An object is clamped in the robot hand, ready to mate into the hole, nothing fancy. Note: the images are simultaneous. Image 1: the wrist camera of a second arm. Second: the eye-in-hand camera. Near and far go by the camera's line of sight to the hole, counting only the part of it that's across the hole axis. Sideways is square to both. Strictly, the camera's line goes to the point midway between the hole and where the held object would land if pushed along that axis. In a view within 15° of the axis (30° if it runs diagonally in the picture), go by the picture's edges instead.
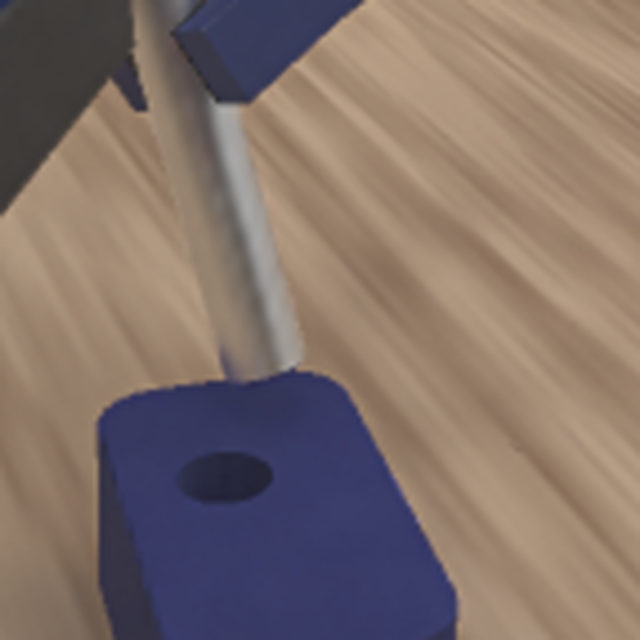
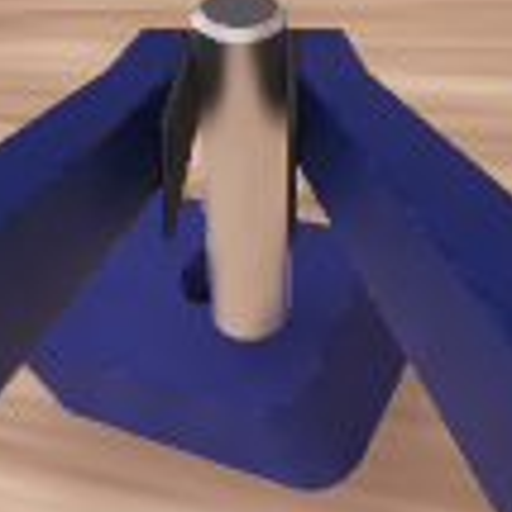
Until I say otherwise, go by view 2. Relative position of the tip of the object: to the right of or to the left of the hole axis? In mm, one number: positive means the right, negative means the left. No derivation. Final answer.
1.0

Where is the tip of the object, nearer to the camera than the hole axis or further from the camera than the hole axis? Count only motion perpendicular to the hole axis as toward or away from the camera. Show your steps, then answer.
View 2: tip at (249, 314), hole at (215, 272)
View 1: tip at (267, 373), hole at (225, 477)
Let g be the gap along the axis, d the offset away from view 2's camera, and s the offset to the right in view 2
s ≈ 1.0 mm
In view 2 it looks -7.4 mm out along the axis: 0.69 g + 0.72 d = -7.4
In view 1 it looks 12.6 mm out along the axis: 0.84 g - 0.49 d + 0.21 s = 12.6
Solving: g = 5.6 mm, d = -15.7 mm
So: nearer
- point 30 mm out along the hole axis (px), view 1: (228, 249)
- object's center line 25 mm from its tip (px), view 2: (245, 183)
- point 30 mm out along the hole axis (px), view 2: (131, 141)
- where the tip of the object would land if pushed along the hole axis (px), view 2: (263, 336)
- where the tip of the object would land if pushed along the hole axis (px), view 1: (267, 411)
